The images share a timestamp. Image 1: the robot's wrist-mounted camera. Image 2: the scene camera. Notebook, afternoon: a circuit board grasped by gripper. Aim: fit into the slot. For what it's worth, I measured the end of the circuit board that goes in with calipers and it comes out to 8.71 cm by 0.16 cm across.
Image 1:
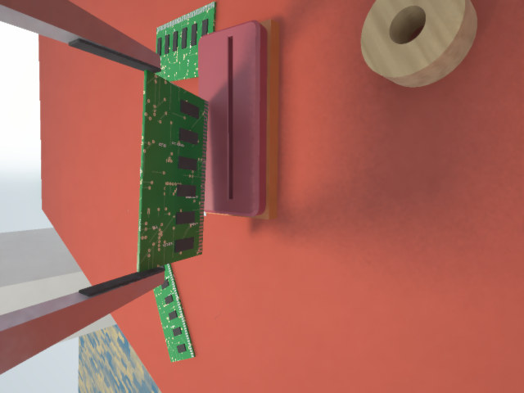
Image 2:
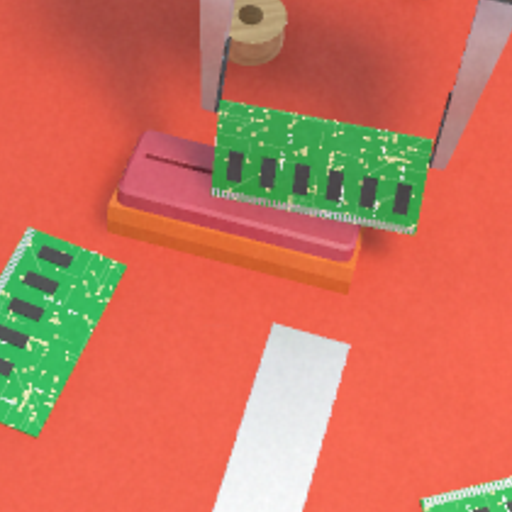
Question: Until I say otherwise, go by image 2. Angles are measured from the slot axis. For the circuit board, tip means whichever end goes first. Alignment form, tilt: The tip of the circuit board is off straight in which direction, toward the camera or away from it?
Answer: The tip is off straight by 8° toward the camera.
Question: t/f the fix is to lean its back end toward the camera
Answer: true
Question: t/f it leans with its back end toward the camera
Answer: false
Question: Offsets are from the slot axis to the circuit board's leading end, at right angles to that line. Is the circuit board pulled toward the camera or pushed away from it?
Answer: pulled
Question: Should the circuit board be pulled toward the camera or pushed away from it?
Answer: pushed
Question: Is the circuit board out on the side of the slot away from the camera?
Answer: No
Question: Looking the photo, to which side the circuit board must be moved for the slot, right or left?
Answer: Left
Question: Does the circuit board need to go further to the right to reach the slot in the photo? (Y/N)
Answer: N
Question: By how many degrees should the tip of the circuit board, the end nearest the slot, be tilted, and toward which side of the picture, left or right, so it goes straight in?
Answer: 4° to the left
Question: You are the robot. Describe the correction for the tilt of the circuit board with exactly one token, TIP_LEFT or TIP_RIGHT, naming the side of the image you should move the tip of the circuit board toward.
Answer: TIP_LEFT
